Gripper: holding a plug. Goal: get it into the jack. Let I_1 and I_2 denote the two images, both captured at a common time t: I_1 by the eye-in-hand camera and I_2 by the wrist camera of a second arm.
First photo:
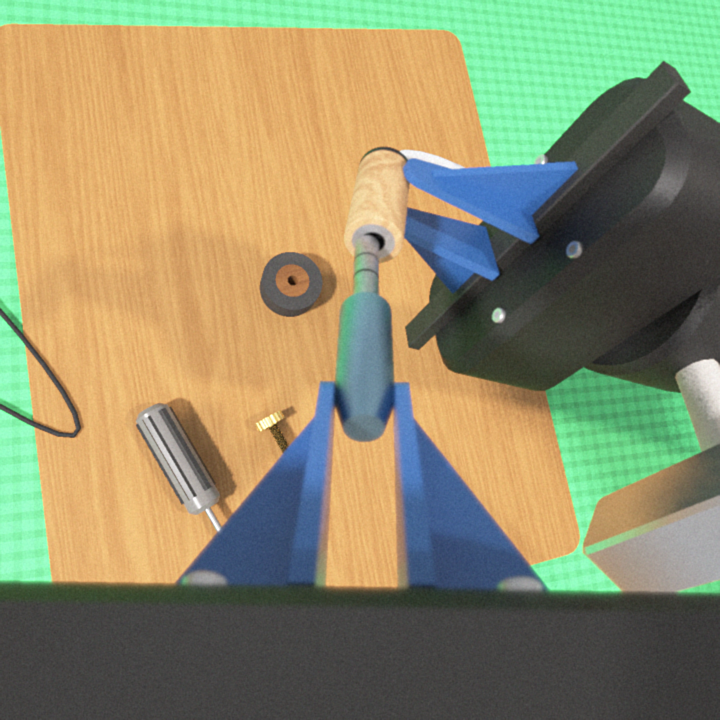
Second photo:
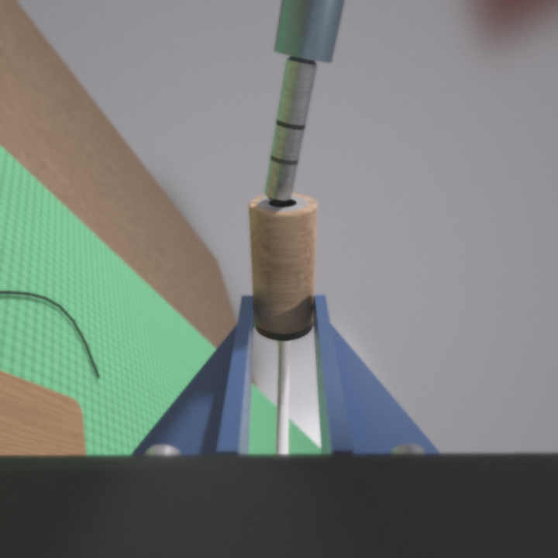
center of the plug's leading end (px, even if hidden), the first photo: x=366, y=244
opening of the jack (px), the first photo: x=373, y=241
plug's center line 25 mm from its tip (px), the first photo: x=365, y=300
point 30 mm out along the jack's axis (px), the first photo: x=359, y=325
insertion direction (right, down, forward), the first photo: [0.12, -0.77, 0.63]
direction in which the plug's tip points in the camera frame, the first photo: [0.02, -0.67, 0.74]
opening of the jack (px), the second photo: x=282, y=203
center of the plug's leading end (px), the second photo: x=277, y=198
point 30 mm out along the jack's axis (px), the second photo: x=281, y=57
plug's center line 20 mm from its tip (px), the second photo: x=293, y=109
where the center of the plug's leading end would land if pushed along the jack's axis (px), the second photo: x=277, y=201
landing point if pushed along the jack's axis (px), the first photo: x=366, y=242
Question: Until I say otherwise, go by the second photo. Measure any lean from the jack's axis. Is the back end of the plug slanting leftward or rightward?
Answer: It slants rightward.
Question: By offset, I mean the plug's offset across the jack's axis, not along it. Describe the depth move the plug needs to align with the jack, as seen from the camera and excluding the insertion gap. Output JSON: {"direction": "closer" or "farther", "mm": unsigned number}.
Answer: {"direction": "closer", "mm": 1}
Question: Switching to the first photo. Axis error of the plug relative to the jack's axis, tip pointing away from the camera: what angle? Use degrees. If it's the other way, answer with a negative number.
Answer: 10
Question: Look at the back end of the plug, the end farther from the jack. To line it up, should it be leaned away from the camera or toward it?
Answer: Away
